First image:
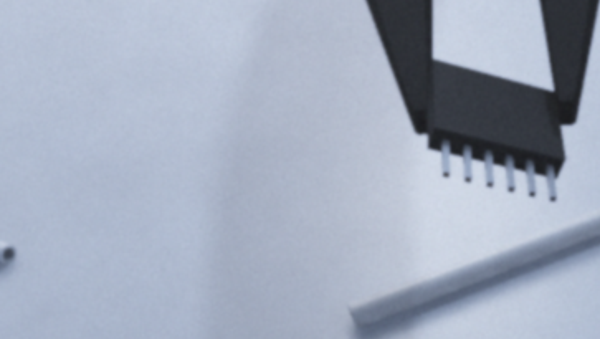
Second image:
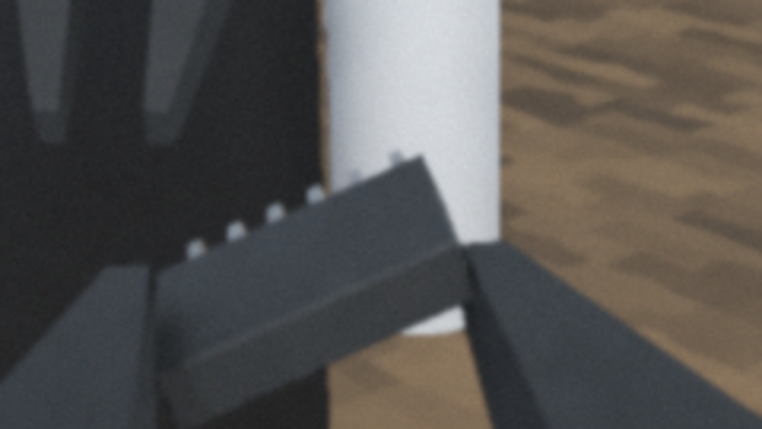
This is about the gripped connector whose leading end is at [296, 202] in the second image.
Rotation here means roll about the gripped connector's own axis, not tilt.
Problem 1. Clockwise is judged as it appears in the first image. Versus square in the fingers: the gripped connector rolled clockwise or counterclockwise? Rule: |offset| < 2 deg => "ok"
Clockwise

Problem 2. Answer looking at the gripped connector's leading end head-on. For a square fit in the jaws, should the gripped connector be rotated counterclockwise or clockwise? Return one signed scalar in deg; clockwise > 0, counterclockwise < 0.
-22

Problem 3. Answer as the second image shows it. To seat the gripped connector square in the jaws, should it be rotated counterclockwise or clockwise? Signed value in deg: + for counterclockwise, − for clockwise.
-22
